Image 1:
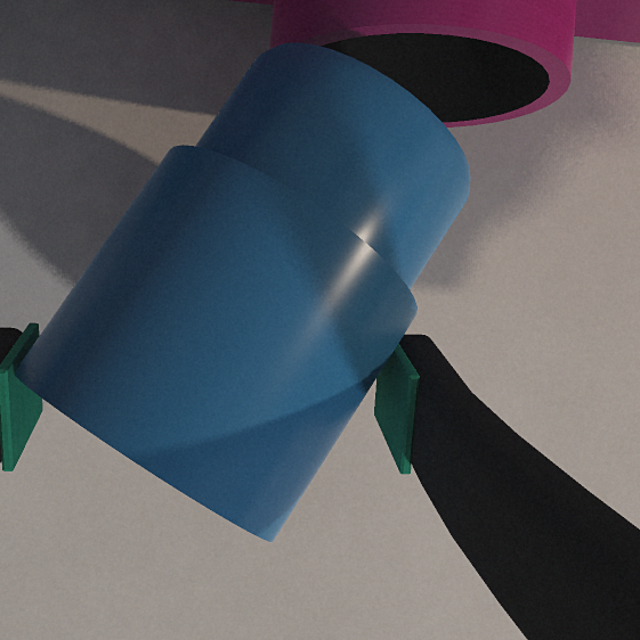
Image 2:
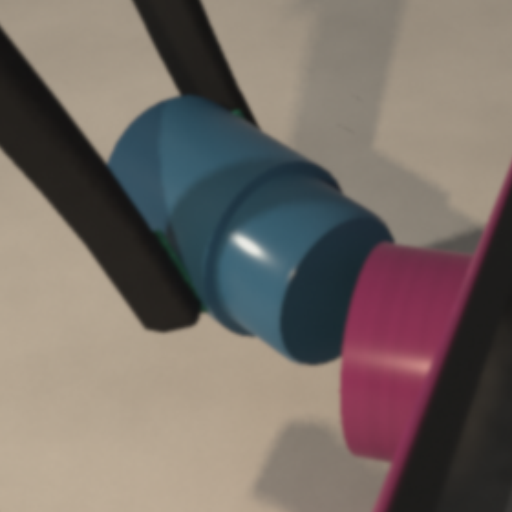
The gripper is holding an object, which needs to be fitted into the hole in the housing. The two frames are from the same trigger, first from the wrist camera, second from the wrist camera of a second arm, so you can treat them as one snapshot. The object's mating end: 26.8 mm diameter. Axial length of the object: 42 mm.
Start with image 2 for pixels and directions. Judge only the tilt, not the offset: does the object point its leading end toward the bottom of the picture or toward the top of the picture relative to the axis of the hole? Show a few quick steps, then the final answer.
Leading end at (341, 294)
30 mm back along its center line: (220, 213)
If it were straight, that would be at (167, 269)
The difference has a component of 66.0 px toward the top of the picture
At about 6.17 px/mm, that's 66.0 / 6.17 = 10.7 mm
Its back end leans asin(10.7 / 30) = 21° that way, so its leading end points toward the bottom of the picture
Answer: down

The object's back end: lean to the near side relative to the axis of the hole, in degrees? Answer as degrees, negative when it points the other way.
-20
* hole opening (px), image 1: (414, 84)
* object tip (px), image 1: (364, 126)
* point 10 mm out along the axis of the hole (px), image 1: (408, 171)
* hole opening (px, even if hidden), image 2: (374, 352)
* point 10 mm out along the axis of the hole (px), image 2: (314, 342)
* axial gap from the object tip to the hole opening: 7.0 mm
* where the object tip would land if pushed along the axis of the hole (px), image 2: (383, 300)
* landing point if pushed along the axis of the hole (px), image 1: (369, 62)

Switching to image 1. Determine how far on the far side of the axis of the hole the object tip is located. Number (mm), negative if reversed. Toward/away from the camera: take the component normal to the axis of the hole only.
-6.4
